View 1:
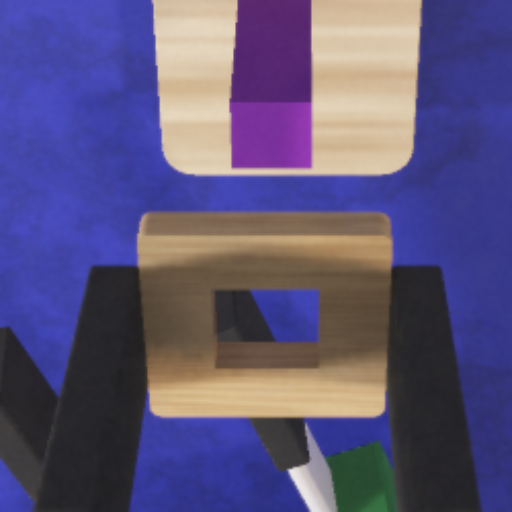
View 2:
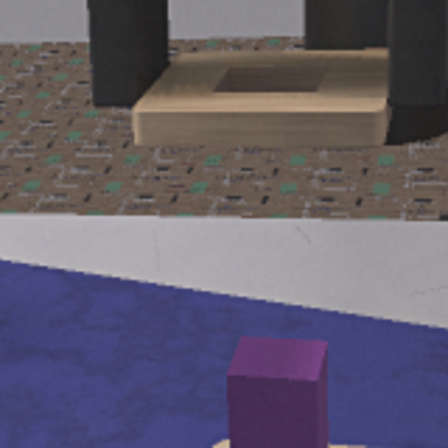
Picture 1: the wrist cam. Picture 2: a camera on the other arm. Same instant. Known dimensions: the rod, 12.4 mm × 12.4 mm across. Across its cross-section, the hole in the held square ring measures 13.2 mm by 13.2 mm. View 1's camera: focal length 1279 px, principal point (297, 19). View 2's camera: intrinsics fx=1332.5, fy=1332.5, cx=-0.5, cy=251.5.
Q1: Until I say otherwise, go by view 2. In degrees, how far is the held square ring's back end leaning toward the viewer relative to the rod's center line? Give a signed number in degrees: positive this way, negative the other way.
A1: 0

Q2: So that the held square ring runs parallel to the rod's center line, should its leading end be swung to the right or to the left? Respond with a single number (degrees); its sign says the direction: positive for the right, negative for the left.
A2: 0

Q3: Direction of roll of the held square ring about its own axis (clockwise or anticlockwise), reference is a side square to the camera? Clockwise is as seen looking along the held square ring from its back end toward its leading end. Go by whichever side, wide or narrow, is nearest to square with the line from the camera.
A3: clockwise
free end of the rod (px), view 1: (271, 136)
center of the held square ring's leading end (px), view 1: (266, 304)
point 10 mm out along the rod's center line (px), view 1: (270, 176)
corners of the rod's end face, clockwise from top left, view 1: (229, 102), (312, 102), (312, 169), (231, 169)
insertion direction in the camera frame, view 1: [0.00, -0.51, 0.86]
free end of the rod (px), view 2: (277, 357)
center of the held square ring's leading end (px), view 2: (272, 113)
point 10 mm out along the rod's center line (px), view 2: (276, 293)
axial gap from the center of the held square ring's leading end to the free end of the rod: 36.1 mm
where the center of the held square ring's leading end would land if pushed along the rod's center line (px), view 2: (277, 358)
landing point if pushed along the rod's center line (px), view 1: (271, 138)

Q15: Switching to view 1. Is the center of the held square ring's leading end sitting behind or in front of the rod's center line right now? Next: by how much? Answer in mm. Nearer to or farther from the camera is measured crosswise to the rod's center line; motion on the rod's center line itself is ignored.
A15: behind, 0.4 mm
